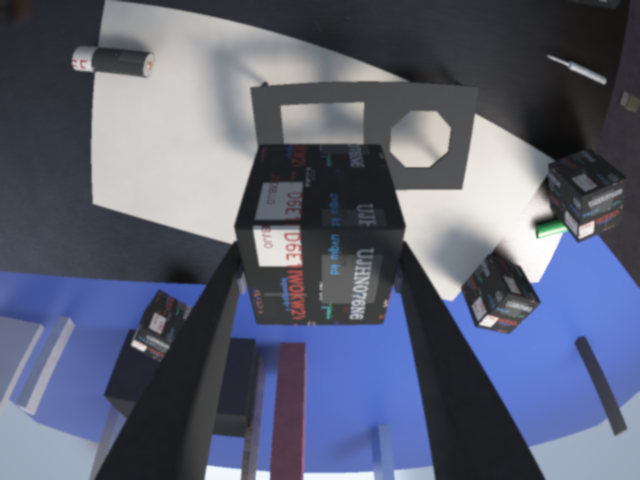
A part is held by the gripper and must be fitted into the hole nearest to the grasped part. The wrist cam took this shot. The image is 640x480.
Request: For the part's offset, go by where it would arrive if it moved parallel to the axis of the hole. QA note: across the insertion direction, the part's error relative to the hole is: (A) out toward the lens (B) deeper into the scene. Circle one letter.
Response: A

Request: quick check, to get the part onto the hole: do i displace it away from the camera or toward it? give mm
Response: away from the camera, 5.2 mm

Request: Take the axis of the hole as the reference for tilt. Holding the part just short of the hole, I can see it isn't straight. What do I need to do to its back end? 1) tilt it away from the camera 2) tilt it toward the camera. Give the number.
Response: 2

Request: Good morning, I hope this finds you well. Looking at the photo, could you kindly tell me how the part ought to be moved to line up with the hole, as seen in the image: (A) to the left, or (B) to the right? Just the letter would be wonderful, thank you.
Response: B

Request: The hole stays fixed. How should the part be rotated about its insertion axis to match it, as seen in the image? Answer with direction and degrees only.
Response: counterclockwise 2 degrees
